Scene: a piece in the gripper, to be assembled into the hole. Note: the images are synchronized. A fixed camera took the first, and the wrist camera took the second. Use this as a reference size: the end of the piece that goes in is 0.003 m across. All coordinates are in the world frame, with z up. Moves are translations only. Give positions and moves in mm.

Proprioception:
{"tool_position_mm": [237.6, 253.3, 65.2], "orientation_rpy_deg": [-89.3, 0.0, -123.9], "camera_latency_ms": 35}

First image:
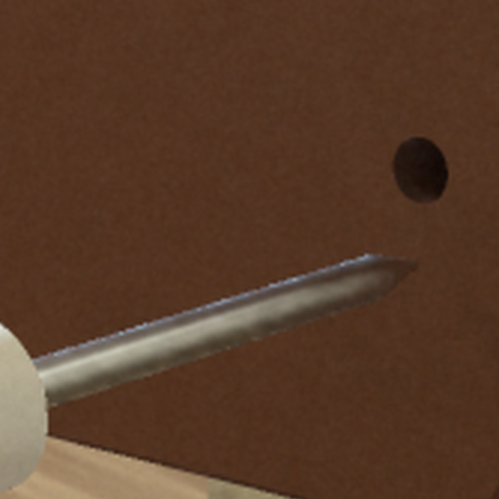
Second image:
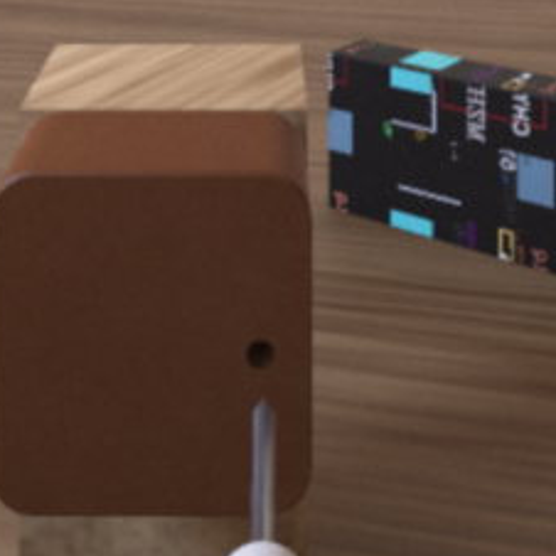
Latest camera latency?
35 ms

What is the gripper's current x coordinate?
237.6 mm

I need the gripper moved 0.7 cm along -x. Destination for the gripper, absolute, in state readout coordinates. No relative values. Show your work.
Now at [237.6, 253.3, 65.2]
Move by [-7.0, 0.0, 0.0]
x: 237.6 - 7.0 = 230.6
y: 253.3 + 0.0 = 253.3
z: 65.2 + 0.0 = 65.2
=> [230.6, 253.3, 65.2]
